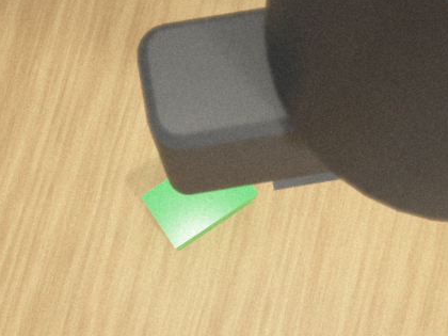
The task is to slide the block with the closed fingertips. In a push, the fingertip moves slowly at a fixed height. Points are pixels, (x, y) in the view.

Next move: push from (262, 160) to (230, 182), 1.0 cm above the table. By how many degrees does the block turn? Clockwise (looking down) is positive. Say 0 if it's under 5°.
0

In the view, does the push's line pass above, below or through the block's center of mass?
Through it

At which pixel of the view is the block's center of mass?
(199, 199)

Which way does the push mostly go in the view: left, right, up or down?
left
